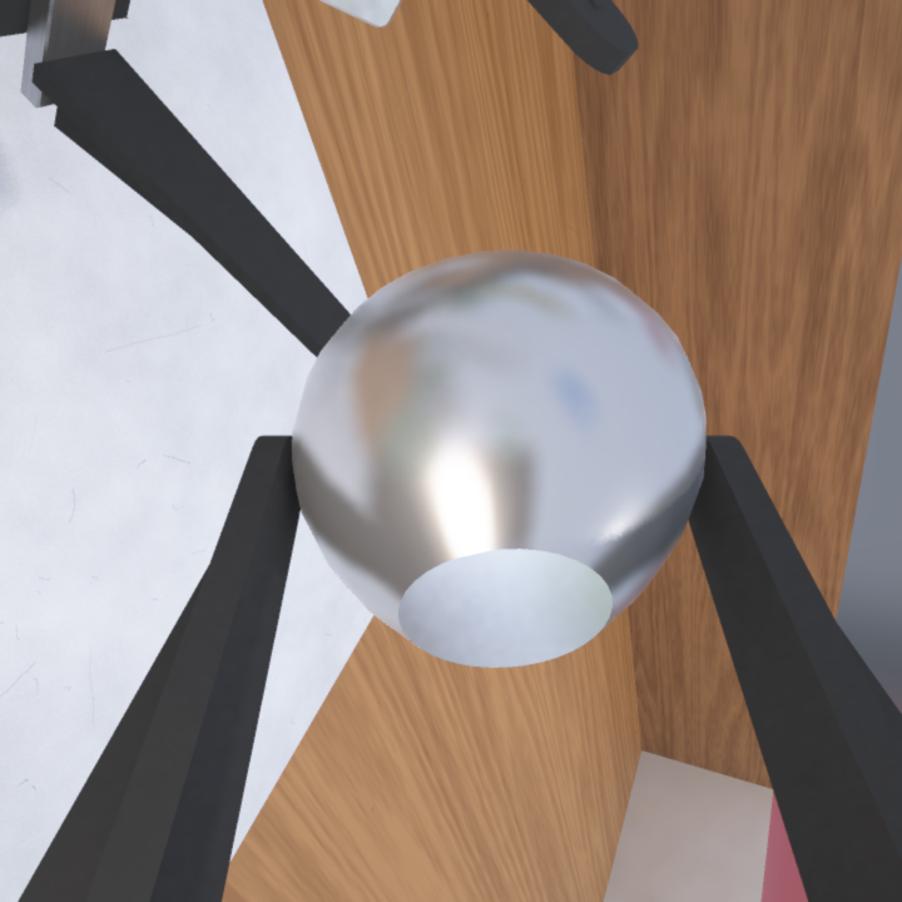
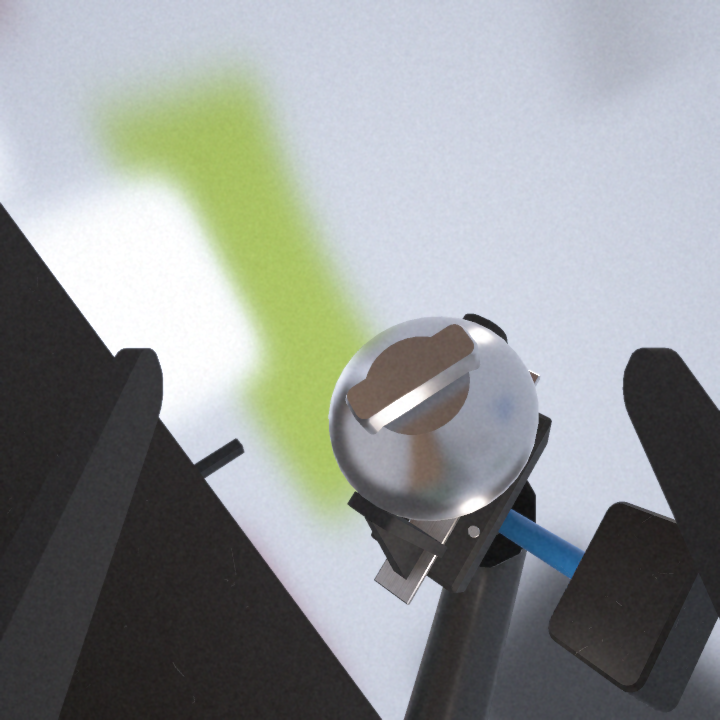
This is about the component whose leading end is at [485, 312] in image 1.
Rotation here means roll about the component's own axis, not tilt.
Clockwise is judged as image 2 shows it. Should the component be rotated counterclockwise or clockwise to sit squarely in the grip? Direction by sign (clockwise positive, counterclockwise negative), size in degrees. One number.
-27

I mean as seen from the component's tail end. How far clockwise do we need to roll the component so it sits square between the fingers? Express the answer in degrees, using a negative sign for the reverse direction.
27
